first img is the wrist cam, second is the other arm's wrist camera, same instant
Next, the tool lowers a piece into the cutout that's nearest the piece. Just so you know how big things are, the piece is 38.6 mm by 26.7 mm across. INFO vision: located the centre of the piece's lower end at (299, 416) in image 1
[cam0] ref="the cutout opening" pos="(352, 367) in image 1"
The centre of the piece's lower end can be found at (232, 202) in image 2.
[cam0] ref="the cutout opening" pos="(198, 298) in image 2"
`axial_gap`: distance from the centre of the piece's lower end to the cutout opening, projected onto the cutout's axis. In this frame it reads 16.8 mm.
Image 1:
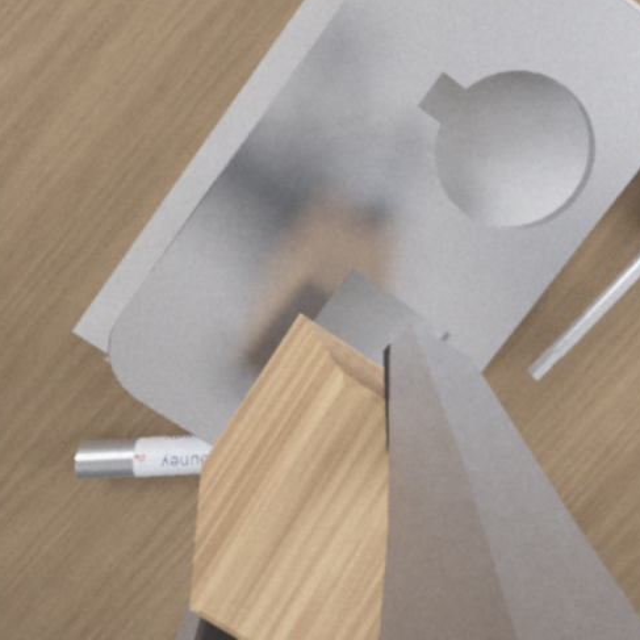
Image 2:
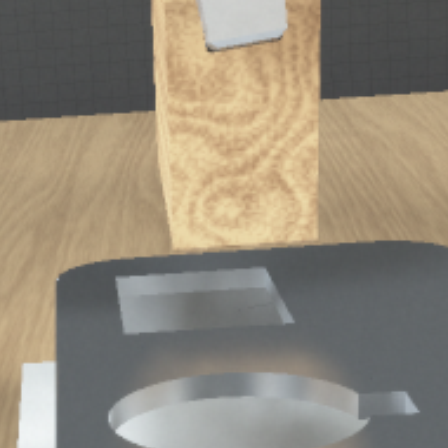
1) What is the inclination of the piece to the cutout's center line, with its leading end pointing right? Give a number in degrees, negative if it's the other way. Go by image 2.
-1
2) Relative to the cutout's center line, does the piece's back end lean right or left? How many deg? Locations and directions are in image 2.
1° right
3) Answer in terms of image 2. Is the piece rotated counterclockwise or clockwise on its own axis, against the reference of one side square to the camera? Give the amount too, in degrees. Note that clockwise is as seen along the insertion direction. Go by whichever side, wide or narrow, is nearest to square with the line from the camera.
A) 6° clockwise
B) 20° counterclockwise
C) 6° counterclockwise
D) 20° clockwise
C
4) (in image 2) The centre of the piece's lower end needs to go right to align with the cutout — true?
no
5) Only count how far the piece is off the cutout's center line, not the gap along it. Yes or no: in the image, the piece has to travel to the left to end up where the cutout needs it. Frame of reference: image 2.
Yes
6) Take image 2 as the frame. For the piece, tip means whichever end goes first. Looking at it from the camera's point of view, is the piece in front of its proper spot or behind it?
behind
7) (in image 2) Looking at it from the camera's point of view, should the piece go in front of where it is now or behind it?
front
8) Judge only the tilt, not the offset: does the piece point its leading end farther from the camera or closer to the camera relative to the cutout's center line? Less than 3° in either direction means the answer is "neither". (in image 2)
farther
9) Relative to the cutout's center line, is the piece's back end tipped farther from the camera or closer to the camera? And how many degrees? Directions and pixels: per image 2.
17° closer
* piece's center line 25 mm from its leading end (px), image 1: (314, 456)
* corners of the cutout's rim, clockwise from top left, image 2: (115, 277), (264, 267), (294, 323), (124, 333)
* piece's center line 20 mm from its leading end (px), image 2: (231, 111)
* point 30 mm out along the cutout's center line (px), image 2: (191, 148)
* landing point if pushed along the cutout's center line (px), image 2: (236, 283)
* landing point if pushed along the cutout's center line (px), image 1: (303, 379)
